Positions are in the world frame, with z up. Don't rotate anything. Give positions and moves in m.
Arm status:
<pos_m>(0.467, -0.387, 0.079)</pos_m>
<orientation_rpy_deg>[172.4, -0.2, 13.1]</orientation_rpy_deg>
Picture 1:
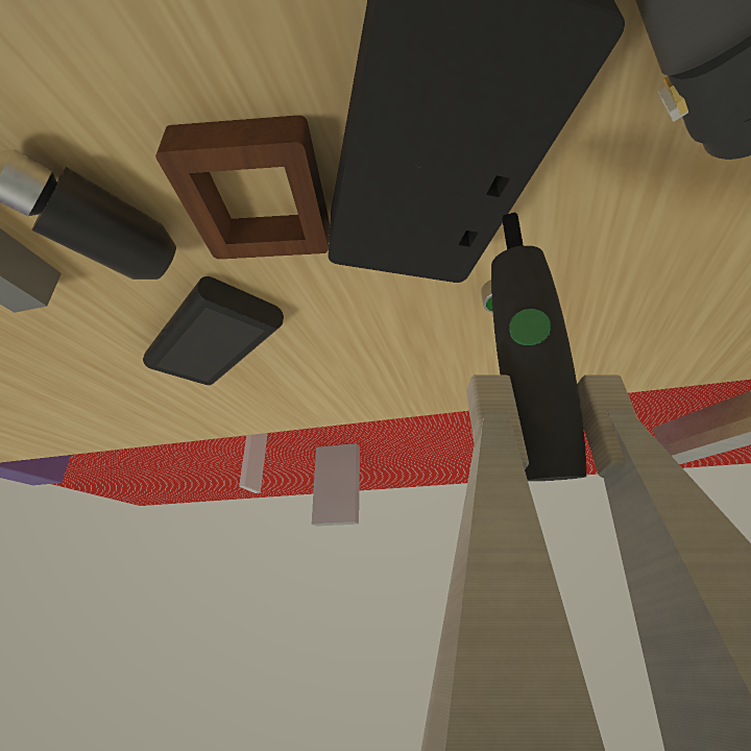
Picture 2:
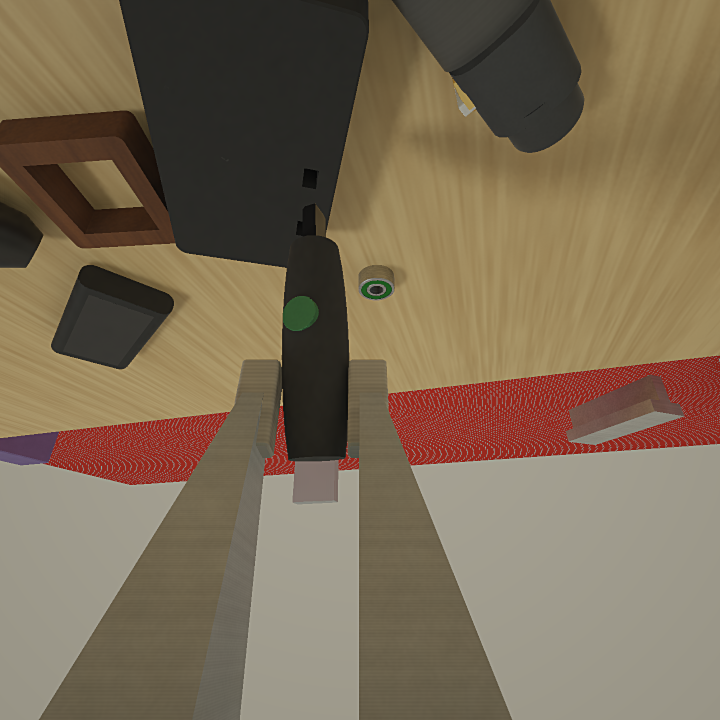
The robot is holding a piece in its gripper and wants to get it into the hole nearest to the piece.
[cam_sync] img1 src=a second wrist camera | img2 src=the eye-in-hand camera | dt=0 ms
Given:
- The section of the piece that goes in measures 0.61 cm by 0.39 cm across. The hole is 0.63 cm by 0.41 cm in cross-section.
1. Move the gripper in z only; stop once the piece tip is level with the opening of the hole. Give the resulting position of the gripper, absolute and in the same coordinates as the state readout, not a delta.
(0.467, -0.387, 0.067)
